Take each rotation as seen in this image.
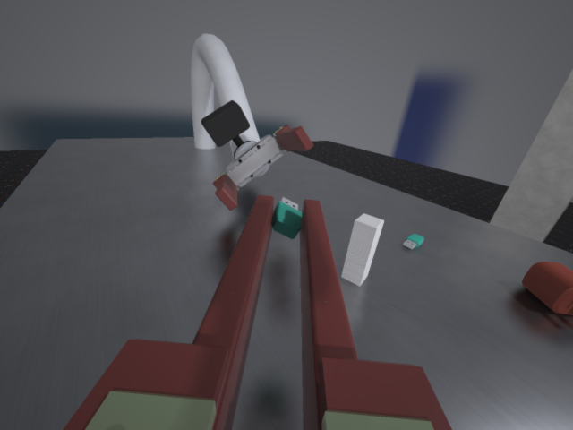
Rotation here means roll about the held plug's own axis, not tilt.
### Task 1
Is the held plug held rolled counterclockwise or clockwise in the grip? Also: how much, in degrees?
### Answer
clockwise, 24°
